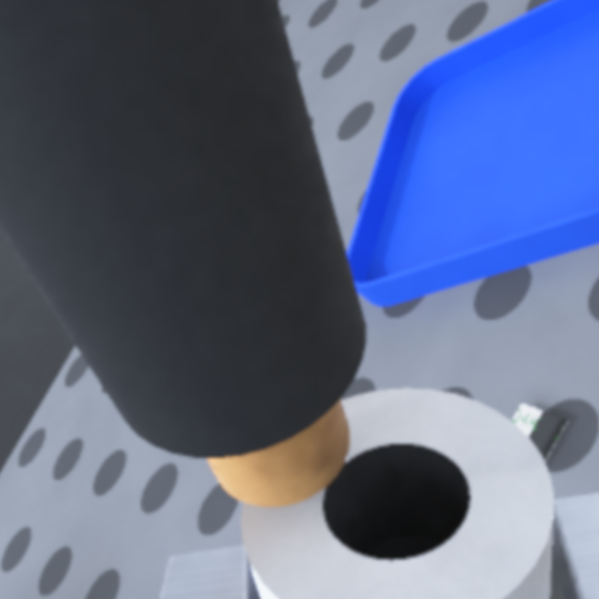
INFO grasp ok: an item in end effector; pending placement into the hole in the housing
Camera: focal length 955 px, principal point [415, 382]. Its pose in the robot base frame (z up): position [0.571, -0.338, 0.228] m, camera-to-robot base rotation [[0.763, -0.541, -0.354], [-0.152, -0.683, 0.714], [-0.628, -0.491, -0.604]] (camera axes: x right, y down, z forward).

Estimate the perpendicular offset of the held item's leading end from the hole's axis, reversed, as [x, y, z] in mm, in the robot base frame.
[6.7, -5.9, -4.7]
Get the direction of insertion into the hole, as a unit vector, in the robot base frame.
[-0.58, 0.00, -0.82]
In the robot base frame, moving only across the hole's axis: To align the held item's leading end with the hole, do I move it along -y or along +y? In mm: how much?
-y, 6 mm
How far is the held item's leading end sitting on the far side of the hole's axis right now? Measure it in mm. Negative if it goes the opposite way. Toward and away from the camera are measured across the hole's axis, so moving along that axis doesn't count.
6
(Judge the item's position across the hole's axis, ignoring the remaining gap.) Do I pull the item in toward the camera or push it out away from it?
Pull it in toward the camera, 6 mm.
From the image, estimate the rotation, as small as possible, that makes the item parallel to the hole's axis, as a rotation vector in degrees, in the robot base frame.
[-6, 5, 4]
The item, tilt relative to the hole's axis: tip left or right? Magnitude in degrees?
right, 5°
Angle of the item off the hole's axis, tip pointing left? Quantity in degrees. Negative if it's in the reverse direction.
-5
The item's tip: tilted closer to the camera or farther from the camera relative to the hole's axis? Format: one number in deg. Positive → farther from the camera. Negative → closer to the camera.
7
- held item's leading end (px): [283, 449]
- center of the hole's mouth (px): [396, 498]
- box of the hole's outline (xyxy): [322, 443, 470, 560]
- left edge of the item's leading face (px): [219, 466]
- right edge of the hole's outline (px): [468, 483]
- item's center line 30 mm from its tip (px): [149, 148]
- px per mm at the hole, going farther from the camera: 10.2
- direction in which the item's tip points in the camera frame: [0.14, 0.61, 0.78]
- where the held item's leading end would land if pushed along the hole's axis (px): [285, 458]
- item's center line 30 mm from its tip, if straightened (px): [194, 106]
